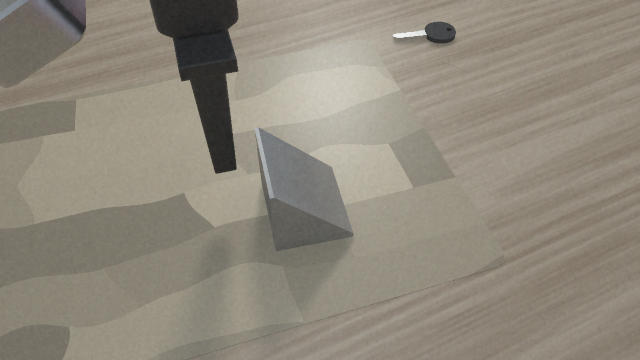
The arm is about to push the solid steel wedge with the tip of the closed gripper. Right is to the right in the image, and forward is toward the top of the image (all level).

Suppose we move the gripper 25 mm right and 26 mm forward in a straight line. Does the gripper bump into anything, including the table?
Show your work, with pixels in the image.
Path of the gripper's tip: [224, 164] to [275, 129]
Height above the table: 27 mm to 27 mm
After 15 mm, a finger hits the solid steel wedge at [256, 135].
Answer: Yes
